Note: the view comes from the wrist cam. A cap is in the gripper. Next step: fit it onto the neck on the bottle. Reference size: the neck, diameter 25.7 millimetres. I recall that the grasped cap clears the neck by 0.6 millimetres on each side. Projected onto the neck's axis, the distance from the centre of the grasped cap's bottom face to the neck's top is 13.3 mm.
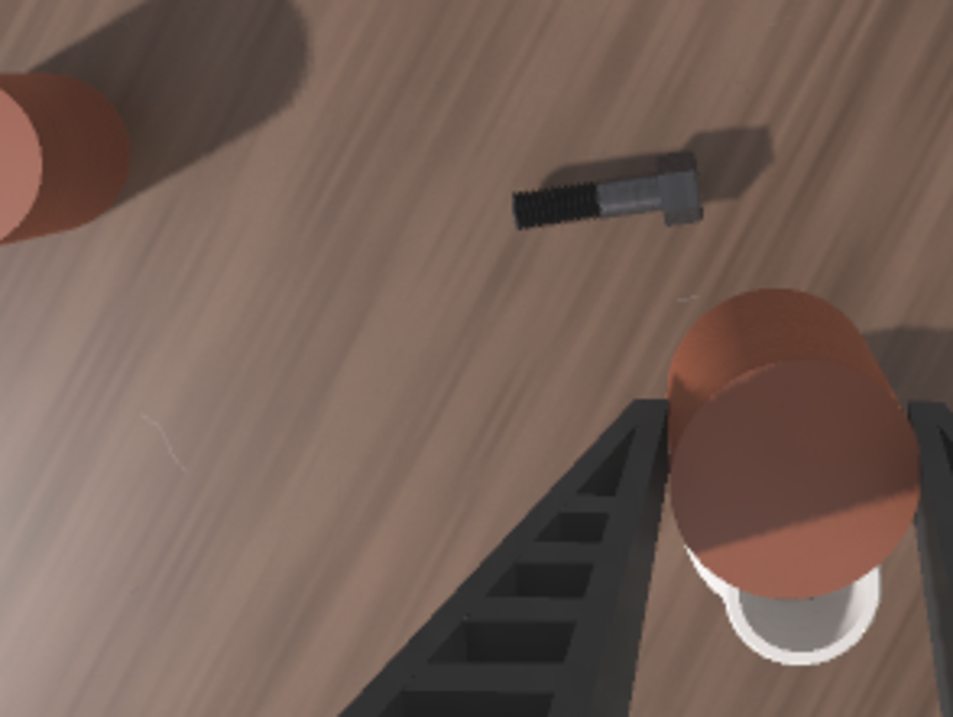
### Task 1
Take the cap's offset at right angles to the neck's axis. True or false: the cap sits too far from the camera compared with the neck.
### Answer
False
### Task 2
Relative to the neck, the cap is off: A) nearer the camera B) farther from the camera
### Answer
A
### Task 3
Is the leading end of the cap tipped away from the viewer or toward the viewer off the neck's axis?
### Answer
toward
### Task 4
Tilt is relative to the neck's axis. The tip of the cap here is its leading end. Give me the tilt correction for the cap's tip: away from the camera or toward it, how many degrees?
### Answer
Away from the camera, 7°
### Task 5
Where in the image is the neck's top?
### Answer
(803, 588)
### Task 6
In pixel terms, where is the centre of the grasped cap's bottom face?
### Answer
(771, 388)
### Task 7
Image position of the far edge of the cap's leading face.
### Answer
(793, 483)
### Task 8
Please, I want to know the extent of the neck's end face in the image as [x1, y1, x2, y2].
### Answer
[727, 513, 878, 663]
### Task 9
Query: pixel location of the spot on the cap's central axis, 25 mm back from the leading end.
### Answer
(792, 463)
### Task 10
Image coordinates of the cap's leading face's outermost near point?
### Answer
(749, 290)
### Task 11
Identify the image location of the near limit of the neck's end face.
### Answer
(786, 515)
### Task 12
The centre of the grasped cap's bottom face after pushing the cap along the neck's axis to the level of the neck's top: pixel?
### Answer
(766, 366)
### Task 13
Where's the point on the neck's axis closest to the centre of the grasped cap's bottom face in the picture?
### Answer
(812, 628)
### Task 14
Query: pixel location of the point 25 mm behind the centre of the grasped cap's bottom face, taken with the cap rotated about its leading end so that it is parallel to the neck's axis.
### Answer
(785, 441)
